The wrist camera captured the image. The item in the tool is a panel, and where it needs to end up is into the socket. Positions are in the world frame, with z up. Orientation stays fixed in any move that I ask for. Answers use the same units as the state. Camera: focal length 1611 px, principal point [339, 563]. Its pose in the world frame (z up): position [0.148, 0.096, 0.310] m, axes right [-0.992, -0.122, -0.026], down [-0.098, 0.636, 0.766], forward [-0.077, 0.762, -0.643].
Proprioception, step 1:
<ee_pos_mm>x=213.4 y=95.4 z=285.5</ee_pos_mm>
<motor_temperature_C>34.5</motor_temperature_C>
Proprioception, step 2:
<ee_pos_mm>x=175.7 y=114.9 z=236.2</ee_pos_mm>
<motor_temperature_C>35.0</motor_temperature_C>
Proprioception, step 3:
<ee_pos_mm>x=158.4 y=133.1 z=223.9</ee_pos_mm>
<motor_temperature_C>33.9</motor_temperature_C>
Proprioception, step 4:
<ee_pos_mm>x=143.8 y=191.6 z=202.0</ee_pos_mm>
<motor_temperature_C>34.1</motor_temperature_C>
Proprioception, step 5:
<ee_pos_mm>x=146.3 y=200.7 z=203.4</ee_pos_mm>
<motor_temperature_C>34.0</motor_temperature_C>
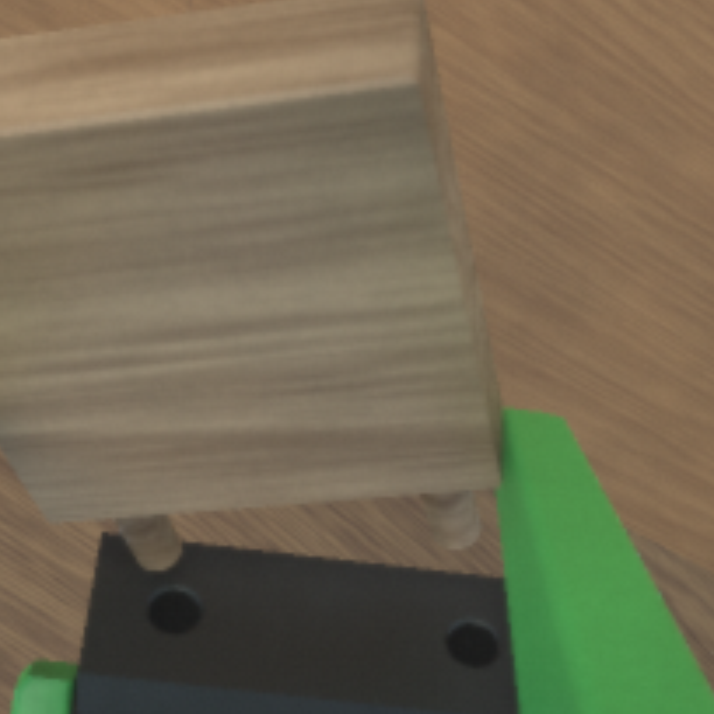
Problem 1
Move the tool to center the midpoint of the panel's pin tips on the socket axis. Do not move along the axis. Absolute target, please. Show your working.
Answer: Now at x=146.3 y=200.7 z=203.4
Move by x=-2.7 y=0.5 z=6.0
x: 146.3 - 2.7 = 143.6
y: 200.7 + 0.5 = 201.2
z: 203.4 + 6.0 = 209.4
=> x=143.6 y=201.2 z=209.4
